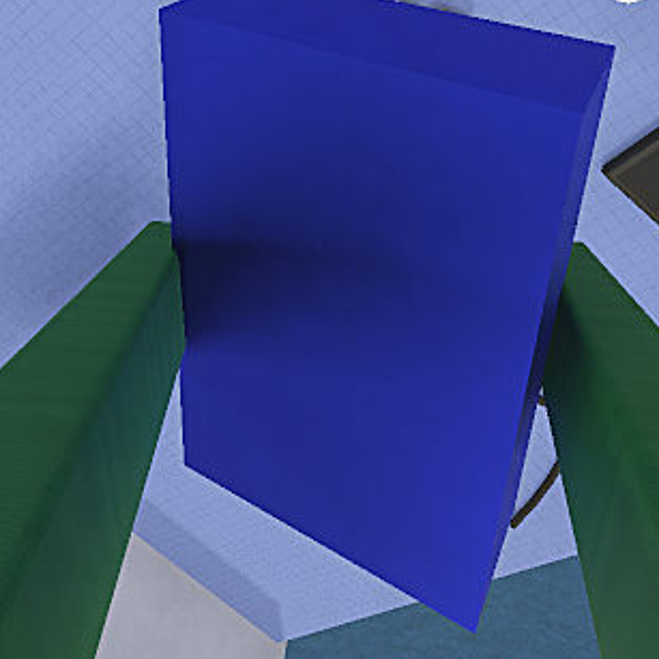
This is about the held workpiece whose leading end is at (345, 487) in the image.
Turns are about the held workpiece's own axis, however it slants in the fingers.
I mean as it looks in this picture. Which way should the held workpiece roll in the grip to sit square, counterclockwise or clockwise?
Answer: counterclockwise
